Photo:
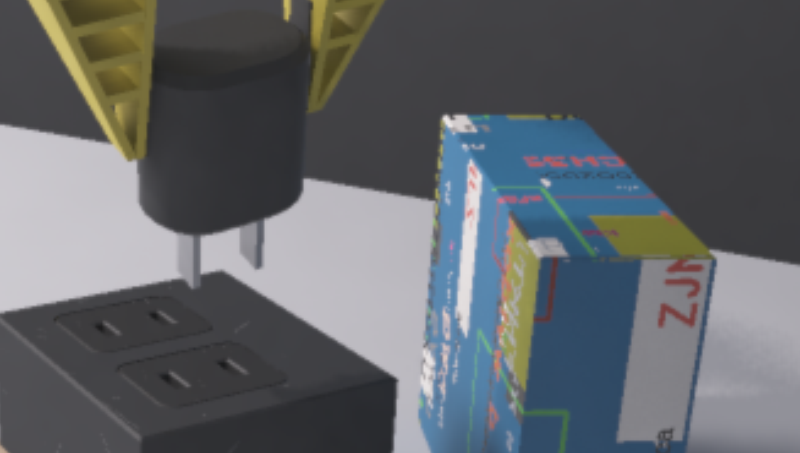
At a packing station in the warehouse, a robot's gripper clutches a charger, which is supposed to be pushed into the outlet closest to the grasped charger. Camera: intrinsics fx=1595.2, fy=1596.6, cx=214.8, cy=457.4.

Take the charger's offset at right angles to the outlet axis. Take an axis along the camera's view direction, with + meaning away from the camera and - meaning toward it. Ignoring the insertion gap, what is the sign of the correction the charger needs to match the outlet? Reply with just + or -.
+
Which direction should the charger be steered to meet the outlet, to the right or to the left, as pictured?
It should be steered to the left.
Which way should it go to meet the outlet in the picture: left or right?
Left
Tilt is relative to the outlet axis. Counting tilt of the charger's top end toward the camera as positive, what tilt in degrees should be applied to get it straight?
-16°
